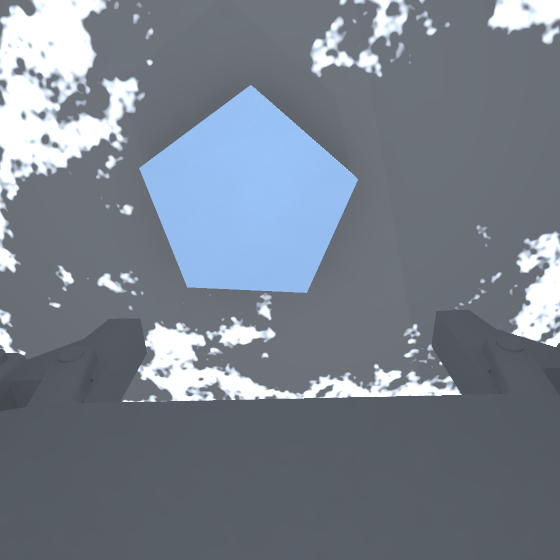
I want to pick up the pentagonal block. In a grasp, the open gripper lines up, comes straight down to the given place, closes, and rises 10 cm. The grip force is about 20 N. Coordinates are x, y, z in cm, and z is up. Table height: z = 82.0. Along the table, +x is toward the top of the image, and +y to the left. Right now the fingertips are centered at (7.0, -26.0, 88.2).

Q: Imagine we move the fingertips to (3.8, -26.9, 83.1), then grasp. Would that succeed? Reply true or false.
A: false

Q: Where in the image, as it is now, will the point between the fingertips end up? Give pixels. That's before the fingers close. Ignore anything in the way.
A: (306, 335)

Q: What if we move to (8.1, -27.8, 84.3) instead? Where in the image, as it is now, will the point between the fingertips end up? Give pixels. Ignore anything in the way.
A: (340, 239)

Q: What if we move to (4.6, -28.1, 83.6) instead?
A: (340, 322)

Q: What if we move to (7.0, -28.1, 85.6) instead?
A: (356, 286)
